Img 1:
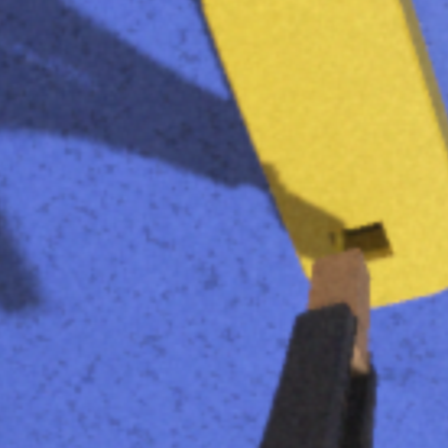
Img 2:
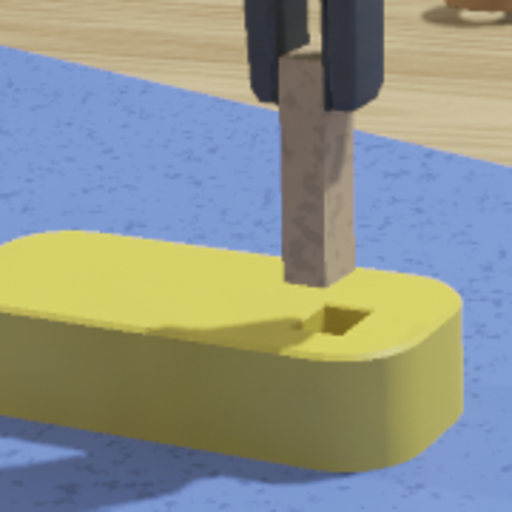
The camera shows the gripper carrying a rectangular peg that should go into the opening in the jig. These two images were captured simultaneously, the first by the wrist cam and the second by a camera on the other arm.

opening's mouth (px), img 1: (361, 245)
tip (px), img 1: (342, 268)
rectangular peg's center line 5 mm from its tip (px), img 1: (340, 284)
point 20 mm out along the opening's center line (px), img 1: (351, 312)
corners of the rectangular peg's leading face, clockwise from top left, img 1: (312, 260), (359, 247), (371, 276), (324, 289)
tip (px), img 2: (319, 276)
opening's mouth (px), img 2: (332, 318)
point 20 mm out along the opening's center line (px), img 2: (325, 156)
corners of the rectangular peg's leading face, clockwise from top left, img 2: (282, 282), (313, 264), (355, 270), (325, 289)
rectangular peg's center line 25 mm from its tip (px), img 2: (316, 64)
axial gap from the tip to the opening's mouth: 6 mm
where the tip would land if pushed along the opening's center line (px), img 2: (321, 326)
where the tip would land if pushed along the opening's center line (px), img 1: (345, 249)
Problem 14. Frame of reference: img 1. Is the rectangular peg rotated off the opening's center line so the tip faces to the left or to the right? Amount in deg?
left, 3 degrees
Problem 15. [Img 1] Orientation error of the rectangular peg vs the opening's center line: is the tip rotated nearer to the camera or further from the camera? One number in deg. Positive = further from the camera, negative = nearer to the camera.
1
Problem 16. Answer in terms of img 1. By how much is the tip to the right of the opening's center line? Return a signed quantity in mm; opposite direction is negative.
-2
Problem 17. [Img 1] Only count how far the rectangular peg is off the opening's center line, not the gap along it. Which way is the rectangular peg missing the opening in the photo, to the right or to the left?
It's missing it to the left.
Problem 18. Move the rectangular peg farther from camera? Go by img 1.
No
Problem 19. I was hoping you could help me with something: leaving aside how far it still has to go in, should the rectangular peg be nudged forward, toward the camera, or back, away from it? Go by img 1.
forward
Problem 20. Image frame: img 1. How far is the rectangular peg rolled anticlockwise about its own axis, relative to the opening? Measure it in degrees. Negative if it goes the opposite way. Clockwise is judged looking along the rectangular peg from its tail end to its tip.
0
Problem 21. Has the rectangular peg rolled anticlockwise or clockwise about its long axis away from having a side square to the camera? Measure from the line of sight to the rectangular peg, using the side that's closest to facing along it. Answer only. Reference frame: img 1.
anticlockwise
